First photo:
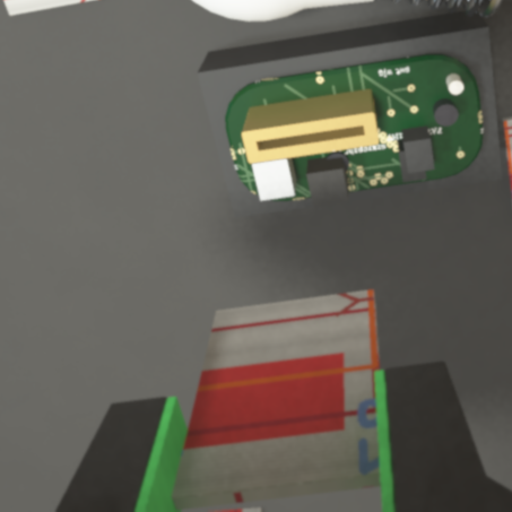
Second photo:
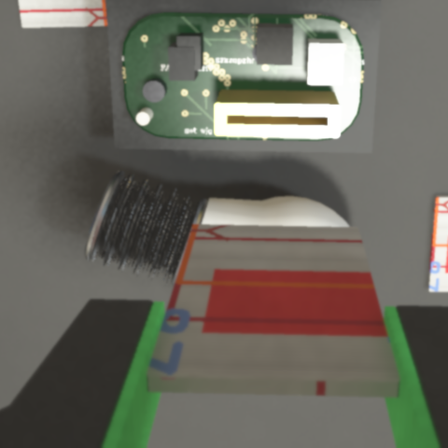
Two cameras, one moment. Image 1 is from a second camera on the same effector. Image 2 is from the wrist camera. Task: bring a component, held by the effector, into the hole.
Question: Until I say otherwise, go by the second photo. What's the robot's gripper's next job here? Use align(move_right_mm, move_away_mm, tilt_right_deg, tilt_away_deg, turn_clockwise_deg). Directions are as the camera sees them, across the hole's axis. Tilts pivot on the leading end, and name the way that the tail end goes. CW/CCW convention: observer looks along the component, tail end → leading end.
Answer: align(0.0, 0.0, 0, 0, 0)
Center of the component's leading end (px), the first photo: (295, 304)
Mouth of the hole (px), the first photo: (310, 138)
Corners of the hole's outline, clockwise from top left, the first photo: (256, 141), (363, 125), (365, 135), (258, 151)
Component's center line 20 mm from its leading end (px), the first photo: (286, 408)
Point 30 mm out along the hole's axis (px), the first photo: (304, 209)
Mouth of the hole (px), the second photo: (277, 120)
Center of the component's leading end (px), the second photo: (275, 231)
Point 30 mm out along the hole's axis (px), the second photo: (276, 165)
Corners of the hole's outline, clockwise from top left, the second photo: (226, 114), (328, 116), (328, 126), (226, 124)
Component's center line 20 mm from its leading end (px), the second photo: (274, 312)
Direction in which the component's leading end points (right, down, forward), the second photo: [0.02, -0.27, 0.96]
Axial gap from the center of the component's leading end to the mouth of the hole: 57.3 mm
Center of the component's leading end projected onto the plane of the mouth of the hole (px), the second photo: (277, 120)
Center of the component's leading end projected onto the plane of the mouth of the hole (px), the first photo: (310, 138)
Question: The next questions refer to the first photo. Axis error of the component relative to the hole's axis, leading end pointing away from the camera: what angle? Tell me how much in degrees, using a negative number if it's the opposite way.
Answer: 0
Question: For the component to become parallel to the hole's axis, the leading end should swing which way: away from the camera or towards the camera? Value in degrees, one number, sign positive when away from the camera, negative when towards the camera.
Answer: 0
